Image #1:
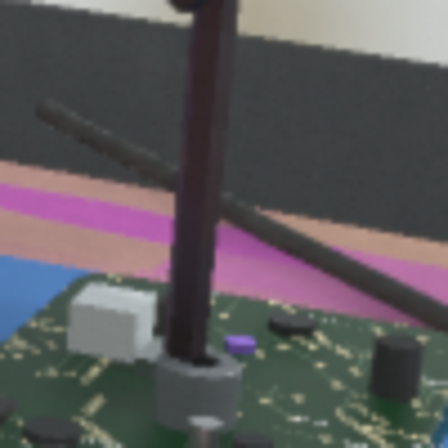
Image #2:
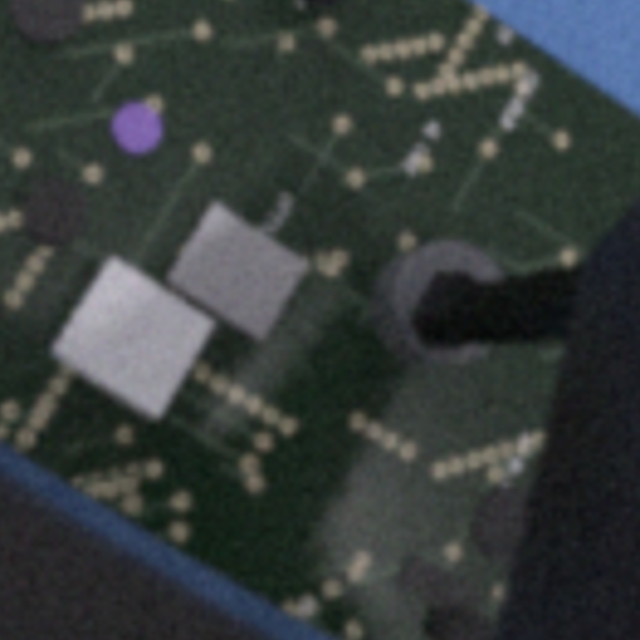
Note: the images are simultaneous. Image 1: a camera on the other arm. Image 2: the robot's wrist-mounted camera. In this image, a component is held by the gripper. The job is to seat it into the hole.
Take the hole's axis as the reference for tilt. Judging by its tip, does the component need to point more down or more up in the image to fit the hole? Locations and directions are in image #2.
down
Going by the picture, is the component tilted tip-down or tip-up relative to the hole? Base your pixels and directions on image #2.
tip-up
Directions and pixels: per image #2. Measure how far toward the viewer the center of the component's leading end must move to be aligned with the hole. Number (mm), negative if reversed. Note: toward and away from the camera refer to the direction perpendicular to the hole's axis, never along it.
-2.0
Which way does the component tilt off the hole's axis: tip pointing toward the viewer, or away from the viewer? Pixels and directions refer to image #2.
Toward
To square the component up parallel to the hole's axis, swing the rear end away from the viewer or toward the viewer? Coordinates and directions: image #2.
Toward
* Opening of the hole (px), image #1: (199, 360)
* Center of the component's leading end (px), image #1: (183, 354)
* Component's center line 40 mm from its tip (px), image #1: (209, 70)
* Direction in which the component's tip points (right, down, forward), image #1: [-0.05, 0.97, 0.24]
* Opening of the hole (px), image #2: (453, 301)
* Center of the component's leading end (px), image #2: (438, 319)
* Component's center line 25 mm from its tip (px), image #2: (549, 306)
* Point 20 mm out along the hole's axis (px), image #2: (531, 282)
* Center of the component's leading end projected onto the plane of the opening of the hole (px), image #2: (437, 320)
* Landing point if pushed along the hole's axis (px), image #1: (183, 355)
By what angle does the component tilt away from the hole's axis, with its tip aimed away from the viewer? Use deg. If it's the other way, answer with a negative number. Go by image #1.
+3
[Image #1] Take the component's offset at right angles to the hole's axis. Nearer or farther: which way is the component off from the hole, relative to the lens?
Farther
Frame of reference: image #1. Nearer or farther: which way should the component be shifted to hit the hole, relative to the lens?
Nearer
